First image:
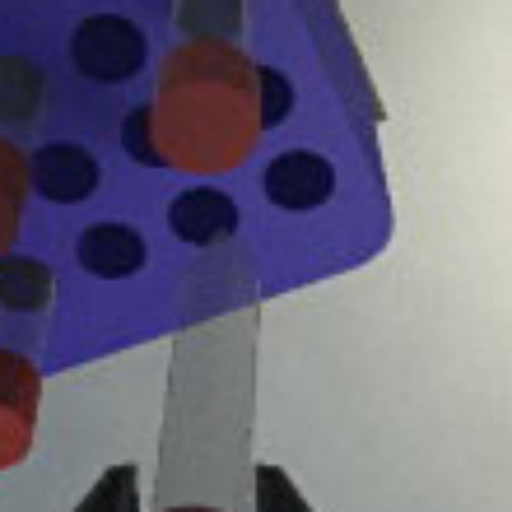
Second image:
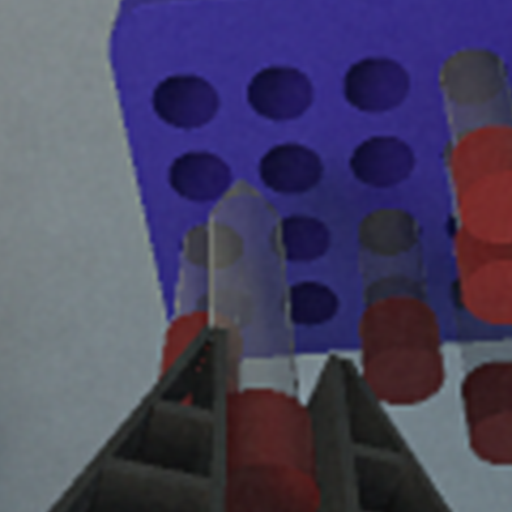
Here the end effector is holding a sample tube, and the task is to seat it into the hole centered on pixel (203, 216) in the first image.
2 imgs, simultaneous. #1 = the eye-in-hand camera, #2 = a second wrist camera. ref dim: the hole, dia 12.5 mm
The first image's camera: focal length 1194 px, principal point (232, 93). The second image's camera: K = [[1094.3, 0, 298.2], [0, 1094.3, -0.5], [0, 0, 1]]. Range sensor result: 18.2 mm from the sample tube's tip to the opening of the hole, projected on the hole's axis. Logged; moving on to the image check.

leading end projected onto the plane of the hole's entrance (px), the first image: (226, 173)
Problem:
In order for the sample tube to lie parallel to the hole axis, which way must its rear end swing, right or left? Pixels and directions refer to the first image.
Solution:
right
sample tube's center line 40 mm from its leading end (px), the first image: (206, 447)
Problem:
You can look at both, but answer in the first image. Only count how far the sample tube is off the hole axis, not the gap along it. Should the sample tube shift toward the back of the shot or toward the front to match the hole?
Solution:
Toward the back
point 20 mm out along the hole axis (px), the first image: (200, 290)
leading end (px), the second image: (241, 186)
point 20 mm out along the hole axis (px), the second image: (278, 160)
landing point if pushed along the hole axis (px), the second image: (246, 125)
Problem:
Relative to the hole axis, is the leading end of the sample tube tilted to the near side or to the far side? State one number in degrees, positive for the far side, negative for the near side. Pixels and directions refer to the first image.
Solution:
-5
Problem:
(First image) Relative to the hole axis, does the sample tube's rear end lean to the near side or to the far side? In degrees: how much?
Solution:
far side, 5°
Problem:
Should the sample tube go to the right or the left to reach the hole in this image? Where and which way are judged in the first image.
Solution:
The left
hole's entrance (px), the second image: (280, 93)
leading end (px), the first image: (225, 237)
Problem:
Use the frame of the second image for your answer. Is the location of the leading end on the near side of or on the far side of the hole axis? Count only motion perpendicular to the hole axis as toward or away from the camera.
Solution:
far side
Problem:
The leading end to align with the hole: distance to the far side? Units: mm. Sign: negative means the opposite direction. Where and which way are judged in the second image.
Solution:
-7.6
